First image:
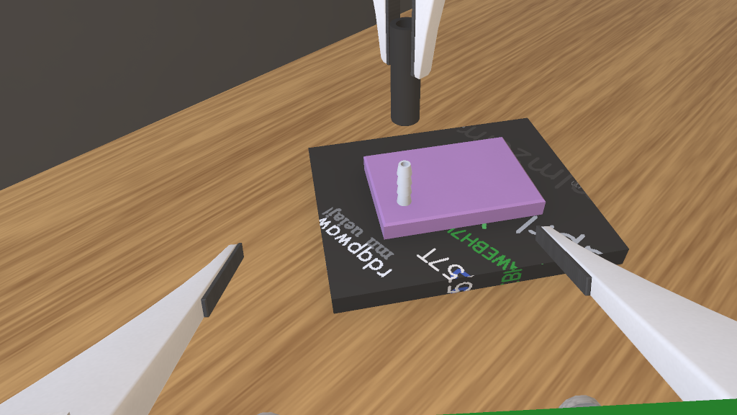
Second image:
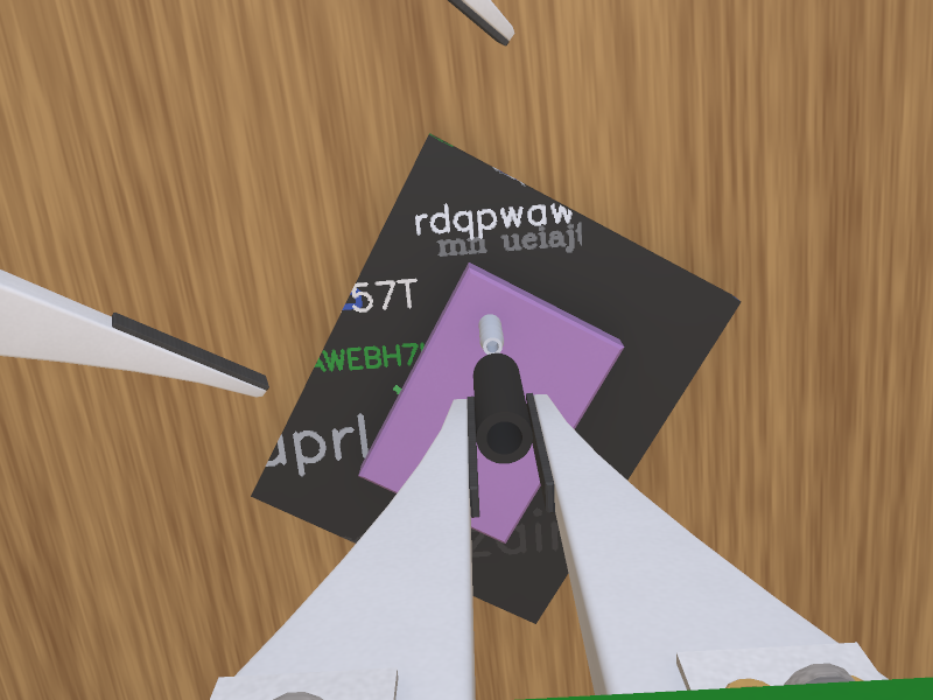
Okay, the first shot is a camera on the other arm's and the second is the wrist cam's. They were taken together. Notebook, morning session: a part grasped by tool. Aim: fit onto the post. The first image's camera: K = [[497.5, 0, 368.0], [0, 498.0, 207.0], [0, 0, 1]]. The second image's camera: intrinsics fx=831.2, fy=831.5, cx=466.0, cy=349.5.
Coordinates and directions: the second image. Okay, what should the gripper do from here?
It's lined up and straight, so guide it straight on.
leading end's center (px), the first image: (405, 118)
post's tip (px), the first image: (404, 164)
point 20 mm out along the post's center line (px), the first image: (405, 117)
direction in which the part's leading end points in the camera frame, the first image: [0.04, 0.74, 0.67]
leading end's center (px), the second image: (496, 374)
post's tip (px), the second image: (492, 346)
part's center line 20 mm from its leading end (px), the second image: (500, 409)
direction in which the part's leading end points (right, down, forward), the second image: [-0.01, -0.30, 0.95]
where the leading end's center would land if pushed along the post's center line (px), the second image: (492, 347)
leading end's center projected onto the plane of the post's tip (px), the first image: (404, 163)
